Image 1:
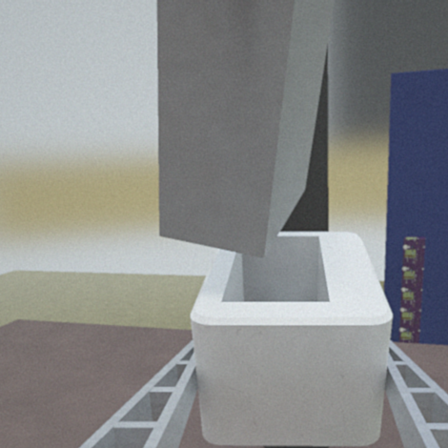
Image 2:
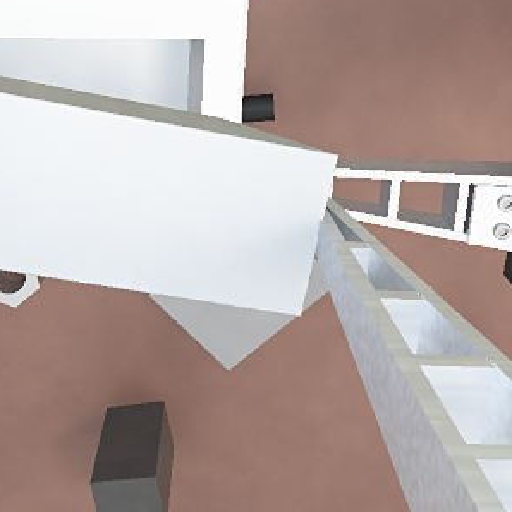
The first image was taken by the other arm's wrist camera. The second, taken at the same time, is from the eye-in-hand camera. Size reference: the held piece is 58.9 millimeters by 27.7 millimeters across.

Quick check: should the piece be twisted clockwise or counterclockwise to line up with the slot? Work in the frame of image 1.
counterclockwise
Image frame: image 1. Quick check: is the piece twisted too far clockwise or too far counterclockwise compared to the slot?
clockwise
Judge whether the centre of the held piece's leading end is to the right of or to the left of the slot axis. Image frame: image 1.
left
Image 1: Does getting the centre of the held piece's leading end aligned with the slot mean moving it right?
yes
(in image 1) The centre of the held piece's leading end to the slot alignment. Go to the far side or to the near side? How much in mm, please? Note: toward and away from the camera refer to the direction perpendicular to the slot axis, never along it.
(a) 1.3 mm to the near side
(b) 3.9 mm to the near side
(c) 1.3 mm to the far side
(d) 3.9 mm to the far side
c
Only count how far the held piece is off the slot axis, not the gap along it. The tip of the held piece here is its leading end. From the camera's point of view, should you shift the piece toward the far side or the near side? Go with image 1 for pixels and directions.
The far side
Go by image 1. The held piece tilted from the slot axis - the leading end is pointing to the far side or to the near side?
far side
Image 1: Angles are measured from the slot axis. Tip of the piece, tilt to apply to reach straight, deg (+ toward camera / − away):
7°
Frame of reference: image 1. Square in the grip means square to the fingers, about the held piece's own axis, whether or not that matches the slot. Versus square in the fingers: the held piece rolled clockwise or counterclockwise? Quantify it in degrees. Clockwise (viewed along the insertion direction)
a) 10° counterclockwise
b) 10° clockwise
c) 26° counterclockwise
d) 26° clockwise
b
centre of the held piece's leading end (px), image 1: [242, 209]
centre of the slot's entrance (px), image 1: [278, 263]
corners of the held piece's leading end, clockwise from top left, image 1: [159, 236], [227, 175], [304, 190], [264, 258]
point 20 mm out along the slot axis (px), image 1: [277, 200]
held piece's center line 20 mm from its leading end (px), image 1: [248, 140]
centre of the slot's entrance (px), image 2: [84, 95]
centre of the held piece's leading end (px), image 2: [92, 152]
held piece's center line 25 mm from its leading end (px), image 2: [106, 166]
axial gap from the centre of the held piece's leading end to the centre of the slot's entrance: 17.6 mm
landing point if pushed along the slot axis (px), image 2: [91, 134]
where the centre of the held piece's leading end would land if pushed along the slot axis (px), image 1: [245, 265]
